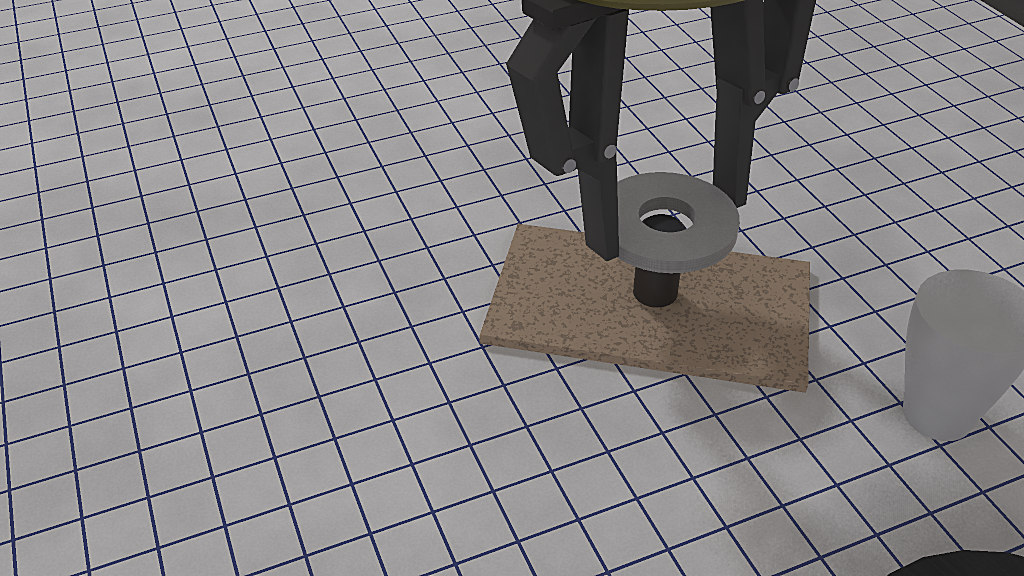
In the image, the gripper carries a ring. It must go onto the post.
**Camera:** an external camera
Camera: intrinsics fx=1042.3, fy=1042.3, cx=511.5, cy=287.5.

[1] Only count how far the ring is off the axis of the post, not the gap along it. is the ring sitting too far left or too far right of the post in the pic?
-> too far right
